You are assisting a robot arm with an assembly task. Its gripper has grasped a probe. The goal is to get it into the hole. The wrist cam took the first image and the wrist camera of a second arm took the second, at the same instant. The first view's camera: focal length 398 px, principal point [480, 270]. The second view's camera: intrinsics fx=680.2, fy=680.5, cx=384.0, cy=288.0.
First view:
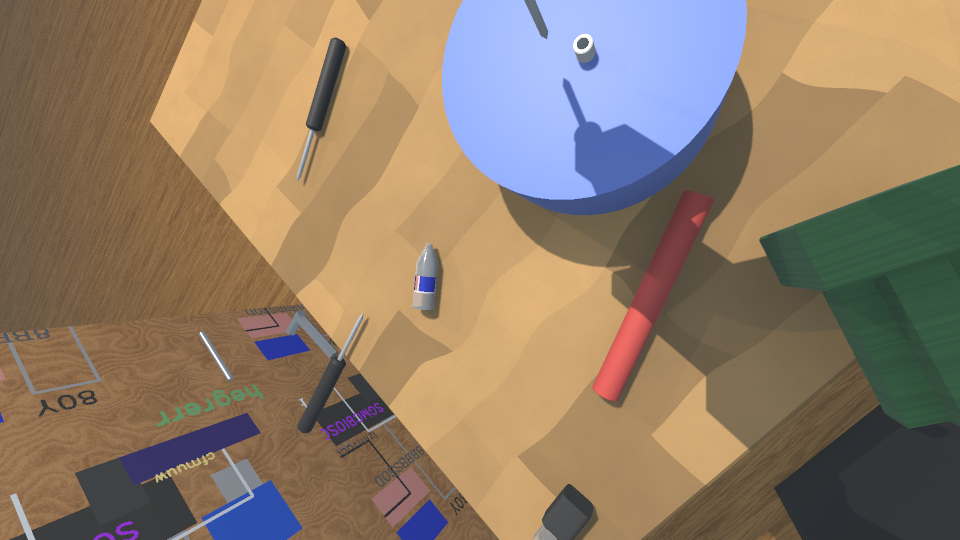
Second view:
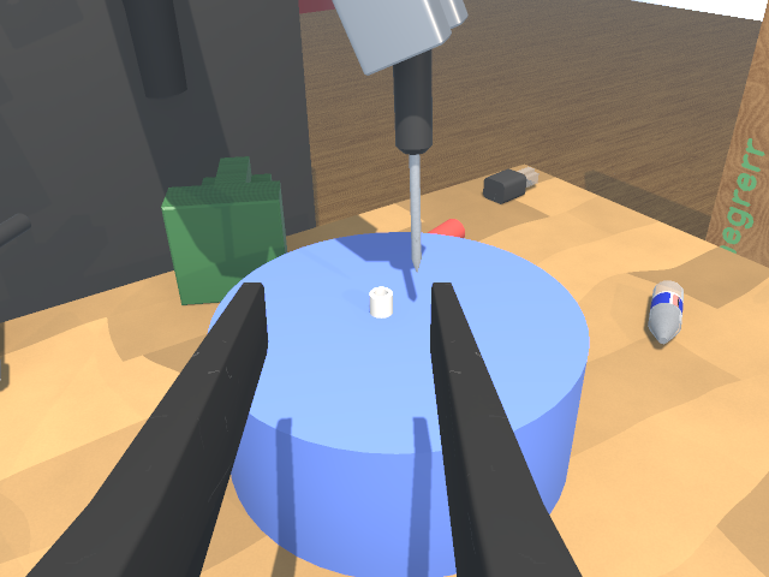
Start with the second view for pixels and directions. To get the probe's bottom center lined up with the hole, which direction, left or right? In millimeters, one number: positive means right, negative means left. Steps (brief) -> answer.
Bottom at [416, 272], hole at [380, 292]
Gap along the axis ≈ 9.3 mm
Pushed straight in, it lands at [416, 297]
Its miss has a component of 35.7 px right
Scale that way ≈ 3.05 px/mm
Offset = 35.7 / 3.05 = 11.7 mm
Answer: -11.7
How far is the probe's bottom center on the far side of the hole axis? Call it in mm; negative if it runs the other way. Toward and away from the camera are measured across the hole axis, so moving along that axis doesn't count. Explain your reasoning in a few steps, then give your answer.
The second view: bottom at [416, 272], hole at [380, 292]
The first view: bottom at [546, 38], hole at [582, 43]
Let g be the gap along the axis, d the offset away from the second view's camera, and s the offset to the right in the second view
s ≈ 11.7 mm
In the second view it looks 6.1 mm out along the axis: 0.85 g + 0.53 d - 0.02 s = 6.1
In the first view it looks 7.5 mm out along the axis: 0.5 g - 0.86 d + 0.02 s = 7.5
Solving: g = 9.3 mm, d = -3.0 mm
Answer: -3.0
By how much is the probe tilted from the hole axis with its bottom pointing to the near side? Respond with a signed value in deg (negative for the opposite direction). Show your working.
If it were straight, the probe would be seen about 59° from end-on
It's seen about 65° from end-on
Its top leans 65 - 59 = 6° to the far side, so its bottom points to the near side
Answer: 6
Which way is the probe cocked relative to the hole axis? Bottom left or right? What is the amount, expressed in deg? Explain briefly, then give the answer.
Bottom at [416, 272]
50 mm back along its center line: [413, 113]
If it were straight, that would be at [418, 118]
The difference has a component of 4.4 px left
At about 3.54 px/mm, that's 4.4 / 3.54 = 1.2 mm
Its top leans asin(1.2 / 50) = 1° that way, so its bottom points right
Answer: right, 1 deg
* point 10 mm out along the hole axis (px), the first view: [578, 29]
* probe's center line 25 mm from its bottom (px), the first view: [531, 3]
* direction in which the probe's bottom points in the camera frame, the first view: [0.36, -0.09, 0.93]
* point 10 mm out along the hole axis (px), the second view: [380, 266]
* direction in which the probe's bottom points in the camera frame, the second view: [0.04, 0.90, 0.44]
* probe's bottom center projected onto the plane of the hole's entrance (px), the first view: [552, 50]
